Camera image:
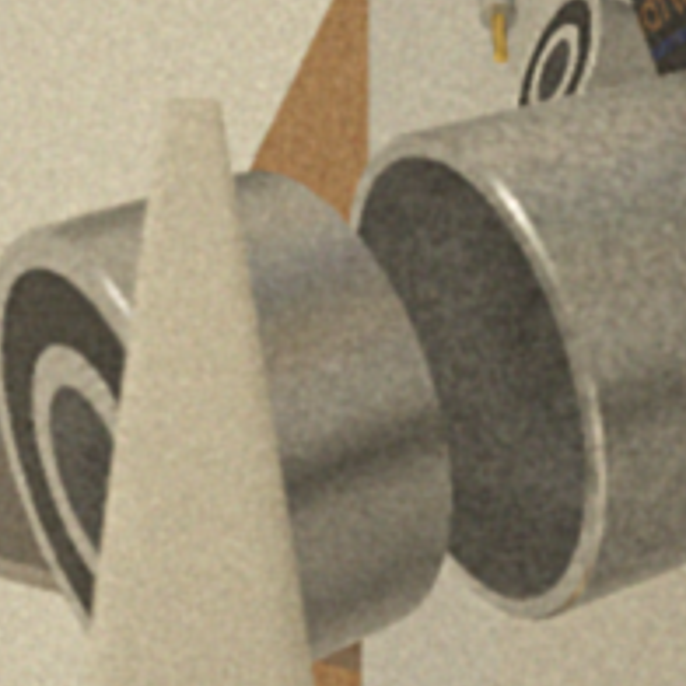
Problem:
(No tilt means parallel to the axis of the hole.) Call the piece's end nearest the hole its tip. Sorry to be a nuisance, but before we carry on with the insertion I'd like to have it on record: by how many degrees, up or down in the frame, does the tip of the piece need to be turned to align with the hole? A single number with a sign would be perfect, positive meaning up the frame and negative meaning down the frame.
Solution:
-2.8°
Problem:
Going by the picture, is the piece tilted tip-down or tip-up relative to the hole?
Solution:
tip-up
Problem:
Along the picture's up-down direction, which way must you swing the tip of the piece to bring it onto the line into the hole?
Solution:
Downward
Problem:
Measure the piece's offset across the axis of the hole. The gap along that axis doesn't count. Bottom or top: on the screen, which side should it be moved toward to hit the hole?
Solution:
bottom
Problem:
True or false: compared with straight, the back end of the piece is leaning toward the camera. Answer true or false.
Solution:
true
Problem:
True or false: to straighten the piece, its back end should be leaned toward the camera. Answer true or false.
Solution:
false
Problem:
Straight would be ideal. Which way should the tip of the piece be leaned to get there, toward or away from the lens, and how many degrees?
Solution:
Toward the lens, 9.5°
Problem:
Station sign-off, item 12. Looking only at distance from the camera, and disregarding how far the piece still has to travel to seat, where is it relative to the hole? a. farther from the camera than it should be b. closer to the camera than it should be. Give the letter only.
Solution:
b
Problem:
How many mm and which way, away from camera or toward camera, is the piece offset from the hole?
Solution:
2 mm toward the camera.
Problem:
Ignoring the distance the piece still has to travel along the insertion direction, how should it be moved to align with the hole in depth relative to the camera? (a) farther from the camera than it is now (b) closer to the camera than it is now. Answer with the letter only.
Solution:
a
